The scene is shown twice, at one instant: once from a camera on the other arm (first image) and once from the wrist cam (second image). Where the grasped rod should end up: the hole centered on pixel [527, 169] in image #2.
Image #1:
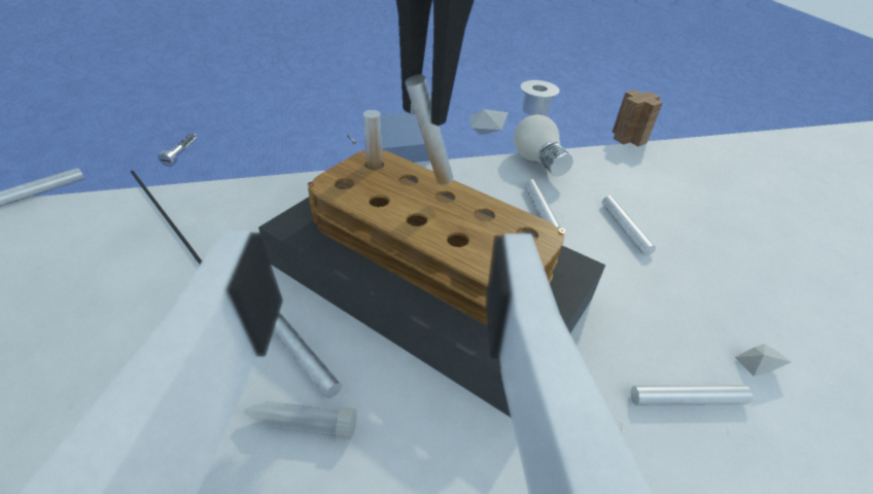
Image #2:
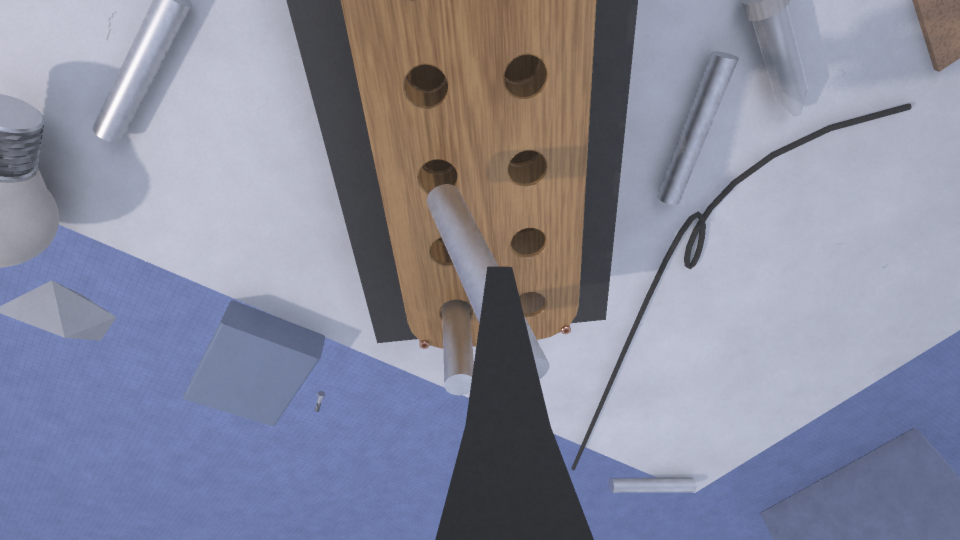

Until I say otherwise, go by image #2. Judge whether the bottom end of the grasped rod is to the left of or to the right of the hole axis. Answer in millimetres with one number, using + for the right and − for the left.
-30.5
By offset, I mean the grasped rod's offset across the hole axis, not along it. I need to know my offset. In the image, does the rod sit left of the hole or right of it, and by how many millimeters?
Left of it, 30.5 mm
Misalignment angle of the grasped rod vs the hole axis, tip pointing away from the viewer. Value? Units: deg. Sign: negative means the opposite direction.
-11.6
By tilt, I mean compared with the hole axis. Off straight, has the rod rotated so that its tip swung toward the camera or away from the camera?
Toward the camera
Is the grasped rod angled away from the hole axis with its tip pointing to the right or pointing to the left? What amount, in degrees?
left, 13.2 degrees
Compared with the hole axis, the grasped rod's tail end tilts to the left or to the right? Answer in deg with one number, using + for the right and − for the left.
13.2
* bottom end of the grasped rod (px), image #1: (444, 178)
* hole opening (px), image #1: (416, 219)
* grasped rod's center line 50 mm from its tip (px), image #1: (425, 114)
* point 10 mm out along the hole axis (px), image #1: (417, 206)
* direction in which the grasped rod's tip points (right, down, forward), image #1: [0.23, 0.64, 0.73]
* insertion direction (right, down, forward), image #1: [-0.06, 0.73, 0.68]
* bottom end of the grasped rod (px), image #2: (443, 198)
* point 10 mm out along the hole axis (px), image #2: (531, 182)
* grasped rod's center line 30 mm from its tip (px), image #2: (472, 258)
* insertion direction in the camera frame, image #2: [-0.07, -0.61, 0.79]
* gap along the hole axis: 15.5 mm
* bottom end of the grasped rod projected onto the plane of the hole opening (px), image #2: (442, 177)
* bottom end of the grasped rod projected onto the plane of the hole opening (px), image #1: (443, 197)
